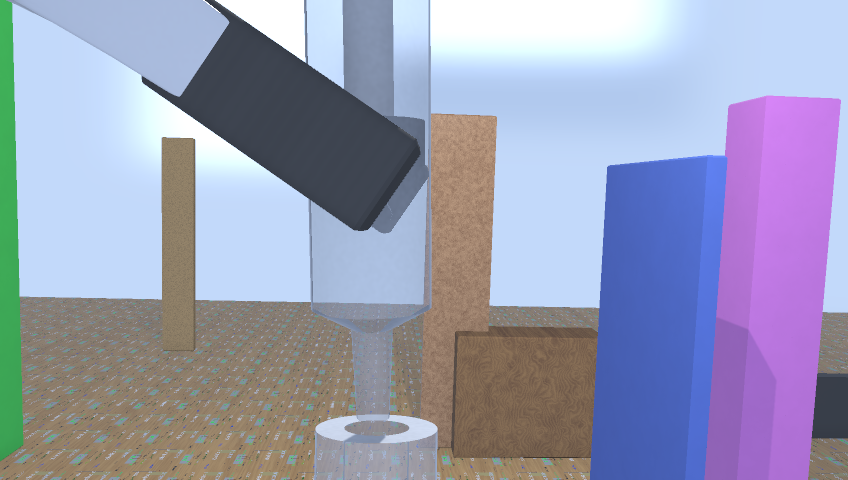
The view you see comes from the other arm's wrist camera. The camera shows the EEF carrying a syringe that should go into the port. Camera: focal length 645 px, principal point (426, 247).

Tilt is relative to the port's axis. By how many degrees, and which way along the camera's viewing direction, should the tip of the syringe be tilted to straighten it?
8° toward the camera
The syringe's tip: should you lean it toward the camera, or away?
toward
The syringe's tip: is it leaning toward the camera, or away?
away
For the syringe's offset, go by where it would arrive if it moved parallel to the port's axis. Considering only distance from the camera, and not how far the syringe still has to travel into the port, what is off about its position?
It is too close to the camera
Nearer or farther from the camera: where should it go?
farther
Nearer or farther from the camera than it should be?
nearer
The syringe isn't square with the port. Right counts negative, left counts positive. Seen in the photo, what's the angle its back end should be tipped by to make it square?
-2°
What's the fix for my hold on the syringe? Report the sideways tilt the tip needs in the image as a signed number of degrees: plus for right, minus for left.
-2°
